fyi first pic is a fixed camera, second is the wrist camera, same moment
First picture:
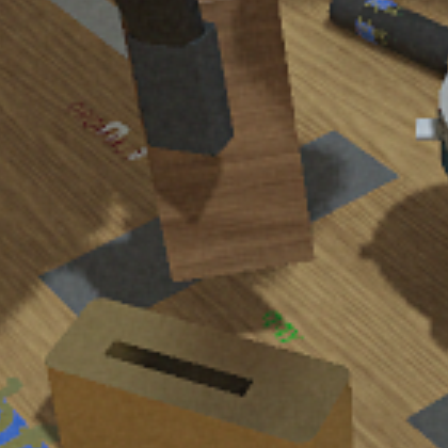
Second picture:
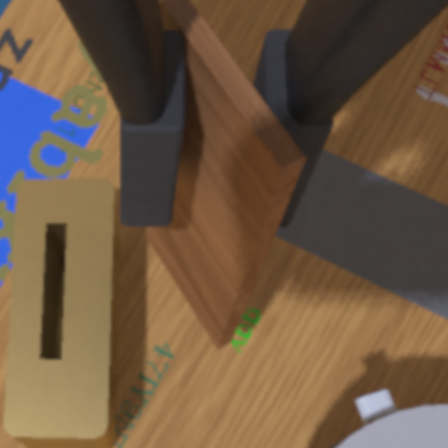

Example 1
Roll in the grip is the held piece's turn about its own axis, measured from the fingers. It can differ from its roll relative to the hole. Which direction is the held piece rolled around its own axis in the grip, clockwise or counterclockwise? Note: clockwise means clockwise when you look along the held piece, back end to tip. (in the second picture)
Counterclockwise
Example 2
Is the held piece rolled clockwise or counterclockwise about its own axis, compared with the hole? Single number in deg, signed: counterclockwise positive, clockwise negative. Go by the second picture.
30.5
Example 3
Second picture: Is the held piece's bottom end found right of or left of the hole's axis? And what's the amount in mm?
Right, 32.4 mm
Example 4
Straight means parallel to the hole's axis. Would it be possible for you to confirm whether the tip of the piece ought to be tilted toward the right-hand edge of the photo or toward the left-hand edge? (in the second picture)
It ought to be tilted toward the right-hand edge.
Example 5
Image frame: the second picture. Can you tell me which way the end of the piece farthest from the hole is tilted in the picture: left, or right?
Right
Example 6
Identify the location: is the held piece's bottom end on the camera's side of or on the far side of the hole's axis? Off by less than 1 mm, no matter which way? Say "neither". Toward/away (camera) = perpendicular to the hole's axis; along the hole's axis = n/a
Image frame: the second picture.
Camera's side
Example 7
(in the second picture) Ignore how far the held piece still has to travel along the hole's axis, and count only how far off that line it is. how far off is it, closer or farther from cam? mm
closer, 6.1 mm
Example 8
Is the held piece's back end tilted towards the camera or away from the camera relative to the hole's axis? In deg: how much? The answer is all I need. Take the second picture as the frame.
Away, 4.8°
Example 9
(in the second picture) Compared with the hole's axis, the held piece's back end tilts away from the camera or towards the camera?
Away
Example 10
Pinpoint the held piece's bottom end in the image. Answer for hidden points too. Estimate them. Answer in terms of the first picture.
(243, 267)
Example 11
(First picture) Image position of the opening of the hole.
(177, 367)
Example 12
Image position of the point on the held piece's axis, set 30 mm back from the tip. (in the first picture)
(225, 161)
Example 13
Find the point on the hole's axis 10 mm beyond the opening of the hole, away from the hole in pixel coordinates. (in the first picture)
(173, 334)
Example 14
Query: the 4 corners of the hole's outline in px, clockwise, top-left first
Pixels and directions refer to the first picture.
(114, 339), (254, 380), (243, 396), (103, 355)
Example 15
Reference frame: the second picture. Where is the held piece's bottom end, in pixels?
(187, 288)
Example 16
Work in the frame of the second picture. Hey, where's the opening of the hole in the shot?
(53, 290)
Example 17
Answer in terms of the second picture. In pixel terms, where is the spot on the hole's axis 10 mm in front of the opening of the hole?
(47, 275)
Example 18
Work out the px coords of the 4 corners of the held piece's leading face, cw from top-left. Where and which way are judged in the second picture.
(145, 236), (158, 229), (231, 342), (217, 350)
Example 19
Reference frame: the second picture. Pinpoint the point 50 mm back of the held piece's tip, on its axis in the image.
(212, 164)
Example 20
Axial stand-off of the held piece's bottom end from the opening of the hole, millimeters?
3.5 mm
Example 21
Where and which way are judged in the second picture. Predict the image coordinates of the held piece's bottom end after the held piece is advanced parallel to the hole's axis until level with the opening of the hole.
(186, 293)
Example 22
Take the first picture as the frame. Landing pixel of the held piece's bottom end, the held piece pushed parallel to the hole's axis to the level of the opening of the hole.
(244, 278)
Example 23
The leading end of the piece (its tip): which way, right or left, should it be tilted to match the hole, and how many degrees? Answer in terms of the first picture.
Left, 3.2°
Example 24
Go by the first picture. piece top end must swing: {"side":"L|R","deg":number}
{"side":"R","deg":3.2}
